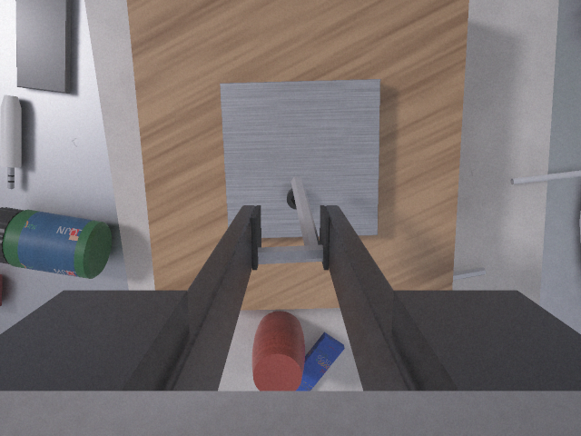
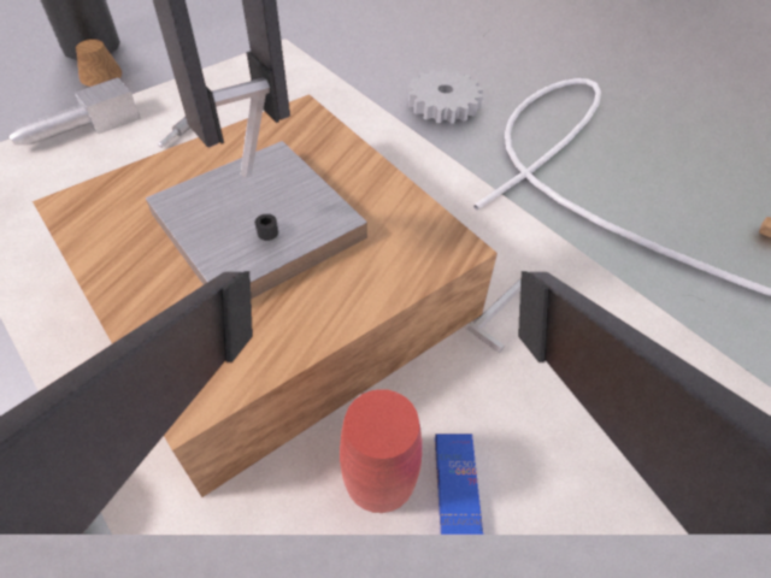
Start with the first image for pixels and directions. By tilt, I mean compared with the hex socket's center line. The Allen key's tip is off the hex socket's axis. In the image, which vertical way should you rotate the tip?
Down
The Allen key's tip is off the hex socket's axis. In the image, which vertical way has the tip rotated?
Up
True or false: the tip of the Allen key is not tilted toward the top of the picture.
False
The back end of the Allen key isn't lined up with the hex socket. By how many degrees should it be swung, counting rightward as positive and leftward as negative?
-5°
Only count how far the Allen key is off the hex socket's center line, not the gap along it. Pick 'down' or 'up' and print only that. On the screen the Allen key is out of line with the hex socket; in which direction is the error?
up
